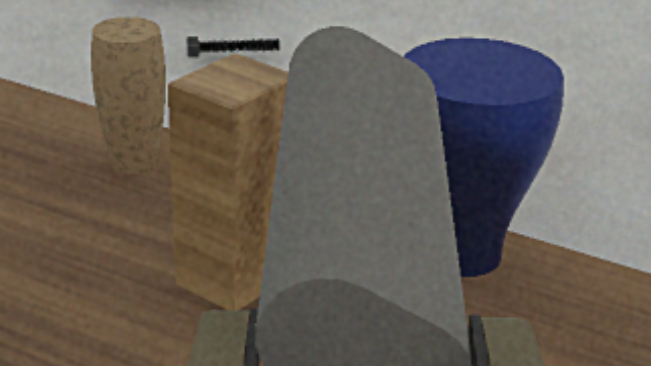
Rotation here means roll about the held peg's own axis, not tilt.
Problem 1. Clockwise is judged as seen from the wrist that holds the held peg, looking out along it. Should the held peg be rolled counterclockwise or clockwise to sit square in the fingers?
Counterclockwise

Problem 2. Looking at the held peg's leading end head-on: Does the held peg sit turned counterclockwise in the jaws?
Yes
